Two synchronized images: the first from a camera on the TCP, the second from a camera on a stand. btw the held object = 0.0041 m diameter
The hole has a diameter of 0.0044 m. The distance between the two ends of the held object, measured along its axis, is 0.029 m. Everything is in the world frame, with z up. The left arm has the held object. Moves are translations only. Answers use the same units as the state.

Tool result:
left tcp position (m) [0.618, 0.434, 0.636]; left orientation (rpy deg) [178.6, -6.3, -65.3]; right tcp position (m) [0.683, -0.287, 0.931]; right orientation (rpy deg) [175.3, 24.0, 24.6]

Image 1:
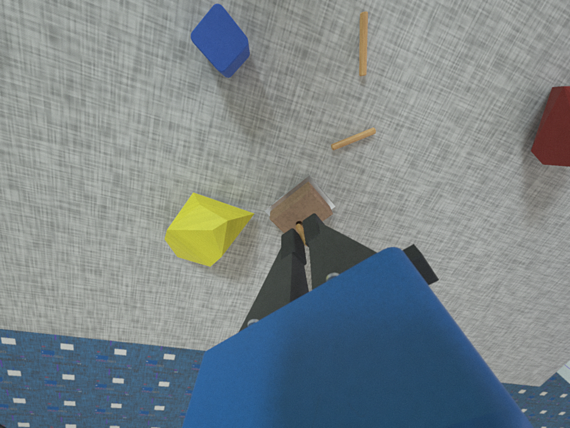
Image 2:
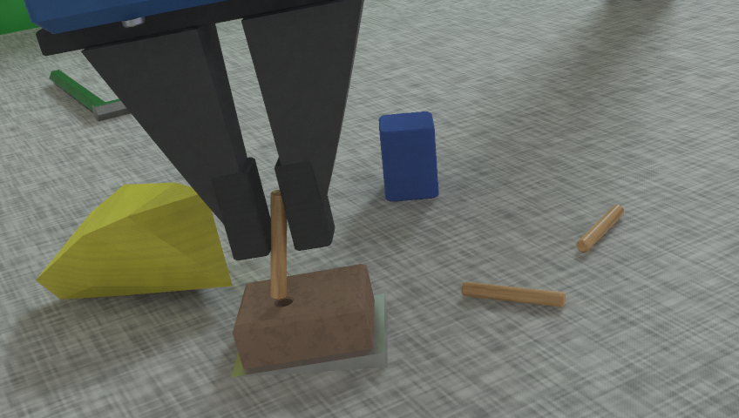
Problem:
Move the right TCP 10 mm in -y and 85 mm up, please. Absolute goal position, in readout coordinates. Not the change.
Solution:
[0.683, -0.297, 1.016]
